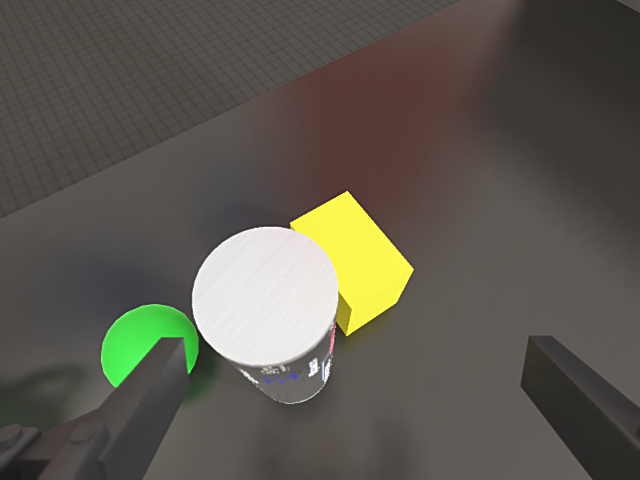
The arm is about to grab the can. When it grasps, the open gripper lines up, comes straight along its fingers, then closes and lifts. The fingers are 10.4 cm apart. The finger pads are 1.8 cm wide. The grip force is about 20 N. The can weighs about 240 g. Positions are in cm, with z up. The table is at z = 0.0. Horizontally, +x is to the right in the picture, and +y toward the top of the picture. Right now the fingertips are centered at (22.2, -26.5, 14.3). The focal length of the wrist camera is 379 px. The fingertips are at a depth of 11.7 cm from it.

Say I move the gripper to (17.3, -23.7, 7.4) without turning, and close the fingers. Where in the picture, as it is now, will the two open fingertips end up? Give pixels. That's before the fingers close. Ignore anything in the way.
(144, 330) and (349, 330)

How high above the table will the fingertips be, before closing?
7.4 cm

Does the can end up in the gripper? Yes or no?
Yes

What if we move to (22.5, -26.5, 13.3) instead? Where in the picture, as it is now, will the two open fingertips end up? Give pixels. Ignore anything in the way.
(206, 368) and (521, 367)

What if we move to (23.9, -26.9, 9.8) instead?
(263, 392) and (519, 392)

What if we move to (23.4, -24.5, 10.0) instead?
(255, 334) and (495, 333)
